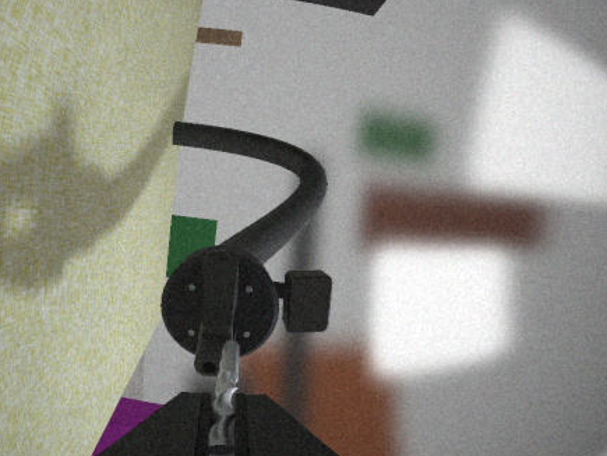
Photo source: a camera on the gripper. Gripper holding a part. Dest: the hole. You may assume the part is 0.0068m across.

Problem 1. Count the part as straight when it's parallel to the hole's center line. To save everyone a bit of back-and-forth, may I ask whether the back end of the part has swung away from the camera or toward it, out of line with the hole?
Toward
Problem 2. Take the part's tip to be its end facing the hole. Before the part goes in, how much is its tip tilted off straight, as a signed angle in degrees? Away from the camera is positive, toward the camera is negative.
+12°
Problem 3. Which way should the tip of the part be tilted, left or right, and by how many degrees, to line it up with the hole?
Left, 3 degrees
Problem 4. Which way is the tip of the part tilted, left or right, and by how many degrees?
Right, 3 degrees
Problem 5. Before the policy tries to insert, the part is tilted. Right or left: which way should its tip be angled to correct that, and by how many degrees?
Left, 3 degrees
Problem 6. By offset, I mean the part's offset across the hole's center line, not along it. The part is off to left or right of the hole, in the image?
Right
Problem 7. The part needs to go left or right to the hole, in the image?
Left
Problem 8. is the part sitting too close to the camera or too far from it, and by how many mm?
too close to the camera, 19.8 mm
